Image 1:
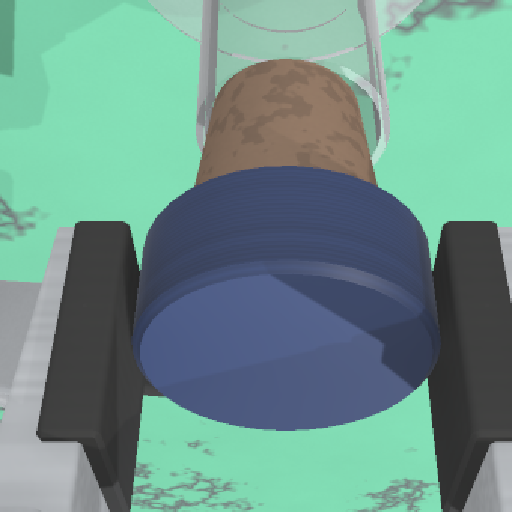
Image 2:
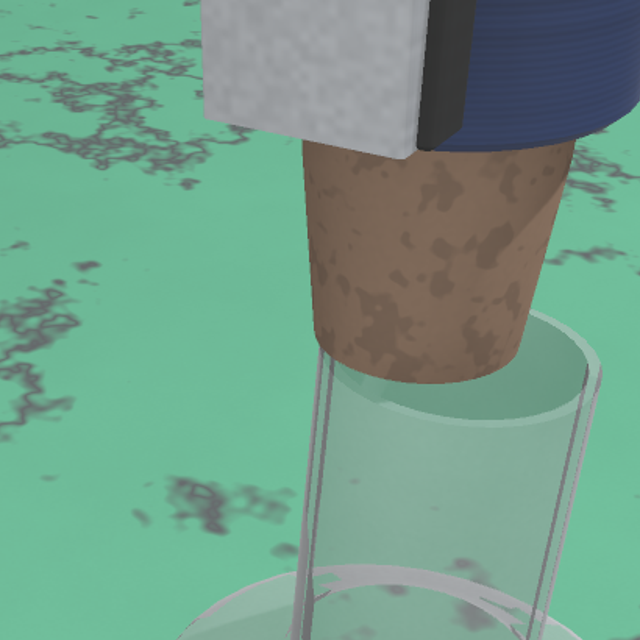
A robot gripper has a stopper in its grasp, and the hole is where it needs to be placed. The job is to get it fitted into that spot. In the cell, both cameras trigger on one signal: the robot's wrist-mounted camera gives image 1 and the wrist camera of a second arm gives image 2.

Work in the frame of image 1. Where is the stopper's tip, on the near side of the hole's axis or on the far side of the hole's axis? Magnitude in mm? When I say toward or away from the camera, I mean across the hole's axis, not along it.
Near side, 5 mm

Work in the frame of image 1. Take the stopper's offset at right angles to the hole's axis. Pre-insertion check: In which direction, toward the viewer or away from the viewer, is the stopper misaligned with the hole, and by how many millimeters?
Toward the viewer, 5 mm

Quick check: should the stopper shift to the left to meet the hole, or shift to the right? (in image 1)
It should shift to the right.

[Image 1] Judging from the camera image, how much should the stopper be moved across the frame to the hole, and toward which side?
1 mm toward the right

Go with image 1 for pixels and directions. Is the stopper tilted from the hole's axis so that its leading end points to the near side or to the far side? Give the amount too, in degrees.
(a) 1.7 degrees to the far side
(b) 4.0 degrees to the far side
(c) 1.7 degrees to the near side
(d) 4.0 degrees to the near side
a

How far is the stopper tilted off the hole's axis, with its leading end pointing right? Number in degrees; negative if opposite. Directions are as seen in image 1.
1.0
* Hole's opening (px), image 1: [293, 134]
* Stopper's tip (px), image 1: [286, 118]
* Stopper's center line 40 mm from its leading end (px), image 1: [286, 352]
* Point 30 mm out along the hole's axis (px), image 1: [298, 299]
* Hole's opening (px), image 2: [458, 353]
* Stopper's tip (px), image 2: [415, 332]
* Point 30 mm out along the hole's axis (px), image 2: [505, 68]
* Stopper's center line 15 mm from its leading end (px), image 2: [429, 198]
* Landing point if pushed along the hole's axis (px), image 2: [414, 344]
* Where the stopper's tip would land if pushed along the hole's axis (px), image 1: [286, 111]

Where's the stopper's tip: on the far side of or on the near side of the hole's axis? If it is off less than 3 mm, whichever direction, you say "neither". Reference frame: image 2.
neither

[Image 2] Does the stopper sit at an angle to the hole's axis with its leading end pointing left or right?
Right

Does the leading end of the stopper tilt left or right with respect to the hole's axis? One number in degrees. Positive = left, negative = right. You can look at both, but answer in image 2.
-1.9
